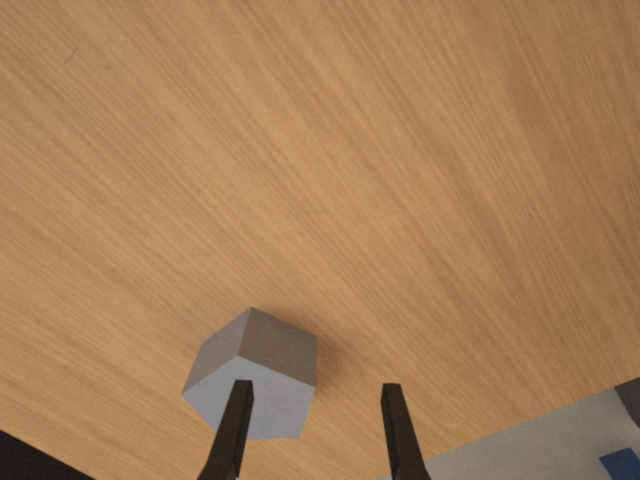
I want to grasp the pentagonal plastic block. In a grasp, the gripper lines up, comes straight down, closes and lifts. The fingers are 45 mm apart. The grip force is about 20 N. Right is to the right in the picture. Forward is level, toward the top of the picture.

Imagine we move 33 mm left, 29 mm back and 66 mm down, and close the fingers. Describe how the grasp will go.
It slips out as the fingers close.
